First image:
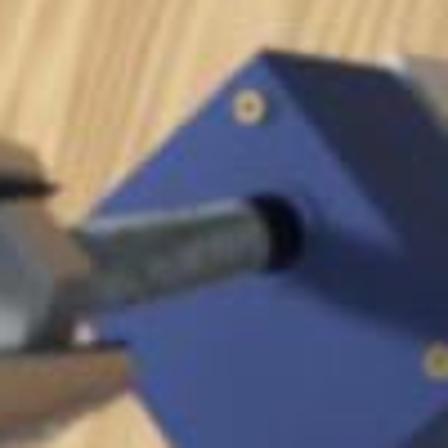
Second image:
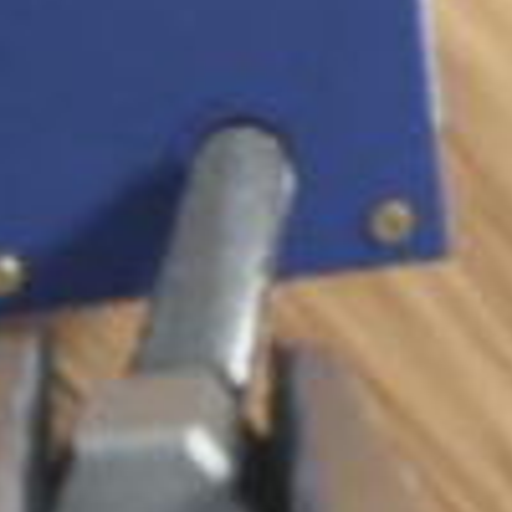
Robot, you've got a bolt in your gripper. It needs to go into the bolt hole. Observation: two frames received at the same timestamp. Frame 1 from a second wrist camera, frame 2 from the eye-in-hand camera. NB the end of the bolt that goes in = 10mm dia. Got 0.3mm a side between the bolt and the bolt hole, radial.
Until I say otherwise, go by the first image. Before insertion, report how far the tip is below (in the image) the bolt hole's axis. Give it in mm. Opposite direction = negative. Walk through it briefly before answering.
Tip at x=233, y=242, bolt hole at x=268, y=233
Gap along the axis ≈ 6.2 mm
Pushed straight in, it lands at x=255, y=240
Its miss has a component of 6.4 px down in the image
Scale that way ≈ 7.93 px/mm
Offset = 6.4 / 7.93 = 0.8 mm
Final answer: +0.8
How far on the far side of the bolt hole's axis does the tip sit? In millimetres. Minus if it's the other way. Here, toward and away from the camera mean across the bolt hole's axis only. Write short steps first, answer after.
The first image: tip at x=233, y=242, bolt hole at x=268, y=233
The second image: tip at x=242, y=171, bolt hole at x=241, y=168
Let g be the gap along the axis, d the offset away from the first image's camera, and s the offset downward in the first image
s ≈ 0.8 mm
In the first image it looks 4.4 mm out along the axis: 0.44 g + 0.9 d = 4.4
In the second image it looks 0.3 mm out along the axis: 0.36 g - 0.84 d - 0.4 s = 0.3
Solving: g = 6.1 mm, d = 1.9 mm
Final answer: +1.9
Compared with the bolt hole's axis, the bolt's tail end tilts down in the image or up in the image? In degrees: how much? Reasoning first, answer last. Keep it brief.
Tip at x=233, y=242
50 mm back along its center line: x=40, y=280
If it were straight, that would be at x=3, y=253
The difference has a component of 28.0 px down in the image
At about 10.08 px/mm, that's 28.0 / 10.08 = 2.8 mm
Its tail end leans asin(2.8 / 50) = 3° that way, so its tip points up in the image
Final answer: Down, 3°
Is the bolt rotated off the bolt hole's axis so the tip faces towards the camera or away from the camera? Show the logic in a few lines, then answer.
Tip at x=233, y=242
50 mm back along its center line: x=40, y=280
If it were straight, that would be at x=3, y=253
The difference has a component of 33.9 px towards the camera
At about 8.46 px/mm, that's 33.9 / 8.46 = 4.0 mm
Its tail end leans asin(4.0 / 50) = 5° that way, so its tip points away from the camera
Final answer: Away
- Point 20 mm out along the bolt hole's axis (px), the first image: x=192, y=237
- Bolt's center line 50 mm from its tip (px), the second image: x=175, y=430
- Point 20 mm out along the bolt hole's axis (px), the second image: x=238, y=246
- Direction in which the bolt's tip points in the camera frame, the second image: [0.14, -0.51, 0.85]
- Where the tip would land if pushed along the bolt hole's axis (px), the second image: x=243, y=149
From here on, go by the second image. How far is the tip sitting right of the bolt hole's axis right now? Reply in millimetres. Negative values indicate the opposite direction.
+0.1
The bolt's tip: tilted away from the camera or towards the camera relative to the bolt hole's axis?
Towards
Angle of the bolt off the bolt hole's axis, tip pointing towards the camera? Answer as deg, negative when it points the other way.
+3
